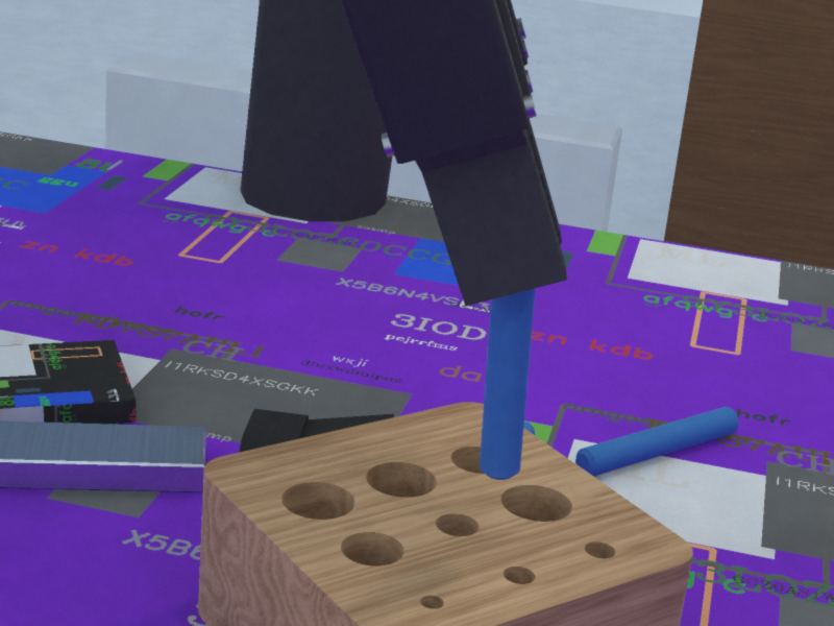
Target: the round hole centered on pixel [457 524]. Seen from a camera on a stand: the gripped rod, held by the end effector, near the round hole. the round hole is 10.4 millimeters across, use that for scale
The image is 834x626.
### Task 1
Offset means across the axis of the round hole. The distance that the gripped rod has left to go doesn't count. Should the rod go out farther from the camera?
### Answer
Yes

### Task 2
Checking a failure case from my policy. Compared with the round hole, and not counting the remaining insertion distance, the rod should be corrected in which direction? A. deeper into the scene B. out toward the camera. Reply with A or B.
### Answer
A

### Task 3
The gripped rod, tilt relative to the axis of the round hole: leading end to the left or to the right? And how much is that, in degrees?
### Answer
right, 2 deg

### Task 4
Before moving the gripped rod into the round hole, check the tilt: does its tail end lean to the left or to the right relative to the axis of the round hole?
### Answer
left

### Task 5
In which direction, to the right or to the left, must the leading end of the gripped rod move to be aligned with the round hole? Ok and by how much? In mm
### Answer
left, 8.2 mm

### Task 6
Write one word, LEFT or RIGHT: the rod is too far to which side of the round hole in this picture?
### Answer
RIGHT

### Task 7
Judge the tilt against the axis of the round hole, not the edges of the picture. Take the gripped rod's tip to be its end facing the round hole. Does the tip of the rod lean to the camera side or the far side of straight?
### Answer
It leans to the far side, by 3°.
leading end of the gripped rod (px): x=499, y=472
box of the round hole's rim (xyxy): [435, 513, 479, 536]
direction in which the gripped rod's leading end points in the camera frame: [-0.04, 0.90, 0.43]
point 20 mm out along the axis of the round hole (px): x=466, y=450
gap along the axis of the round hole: 20.3 mm
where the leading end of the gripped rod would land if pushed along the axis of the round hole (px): x=489, y=549
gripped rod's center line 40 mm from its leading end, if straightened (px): x=519, y=310
